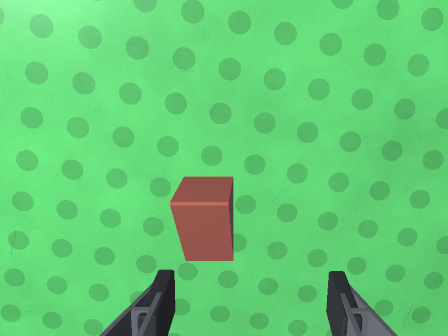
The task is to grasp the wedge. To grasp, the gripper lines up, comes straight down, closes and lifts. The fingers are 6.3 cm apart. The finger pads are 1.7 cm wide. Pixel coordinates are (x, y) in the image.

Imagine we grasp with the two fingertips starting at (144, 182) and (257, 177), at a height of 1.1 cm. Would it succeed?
Yes
